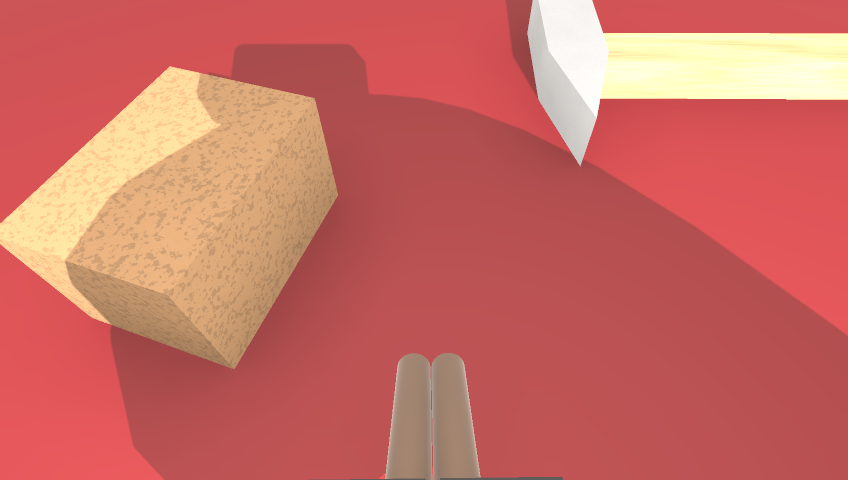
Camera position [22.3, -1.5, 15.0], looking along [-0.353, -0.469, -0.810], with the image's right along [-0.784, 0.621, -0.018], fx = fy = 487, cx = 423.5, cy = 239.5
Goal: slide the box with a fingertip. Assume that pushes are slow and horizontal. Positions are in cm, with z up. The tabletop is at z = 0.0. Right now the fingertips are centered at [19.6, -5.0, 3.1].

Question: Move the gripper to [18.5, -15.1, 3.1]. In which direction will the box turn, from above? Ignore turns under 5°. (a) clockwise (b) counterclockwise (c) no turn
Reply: b

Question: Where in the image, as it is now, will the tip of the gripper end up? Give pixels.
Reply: [276, 142]

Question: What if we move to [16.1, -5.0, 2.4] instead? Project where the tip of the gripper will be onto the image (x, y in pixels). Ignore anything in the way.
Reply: [524, 311]

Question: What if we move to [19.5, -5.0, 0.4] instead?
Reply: [433, 407]
